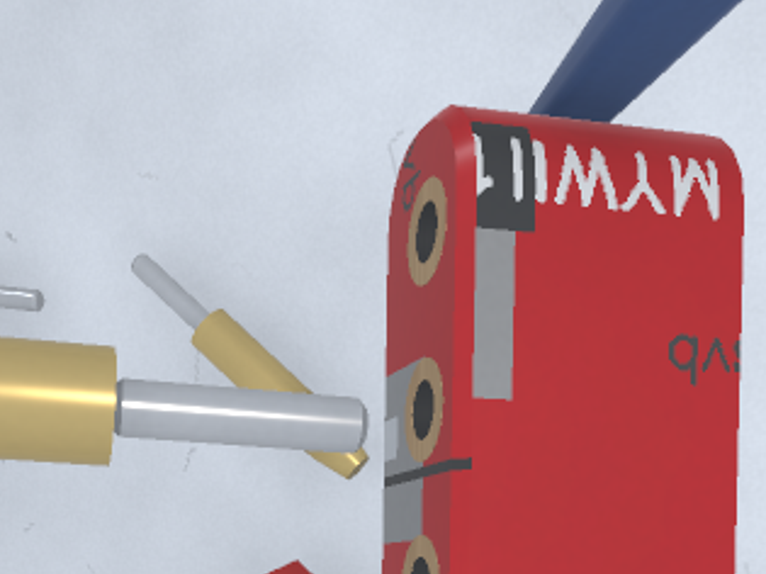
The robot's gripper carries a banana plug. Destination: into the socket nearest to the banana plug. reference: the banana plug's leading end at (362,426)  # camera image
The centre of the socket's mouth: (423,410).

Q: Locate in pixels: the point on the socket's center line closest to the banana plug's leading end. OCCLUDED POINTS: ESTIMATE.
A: (351,406)
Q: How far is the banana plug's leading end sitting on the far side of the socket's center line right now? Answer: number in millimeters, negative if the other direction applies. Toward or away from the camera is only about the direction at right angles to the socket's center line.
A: -2.9
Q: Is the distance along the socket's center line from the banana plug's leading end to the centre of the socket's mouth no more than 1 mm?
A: no
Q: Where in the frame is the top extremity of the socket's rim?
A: (425,379)
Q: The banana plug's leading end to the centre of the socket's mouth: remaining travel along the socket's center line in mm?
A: 5.7 mm
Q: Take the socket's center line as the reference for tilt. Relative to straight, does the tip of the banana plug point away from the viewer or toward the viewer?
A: toward
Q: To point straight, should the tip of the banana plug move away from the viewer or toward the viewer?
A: away
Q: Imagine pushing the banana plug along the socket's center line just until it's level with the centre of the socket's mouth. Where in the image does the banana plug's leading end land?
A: (436,430)
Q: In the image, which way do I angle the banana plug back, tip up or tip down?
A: Tip up
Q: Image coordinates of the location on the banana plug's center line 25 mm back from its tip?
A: (7,398)
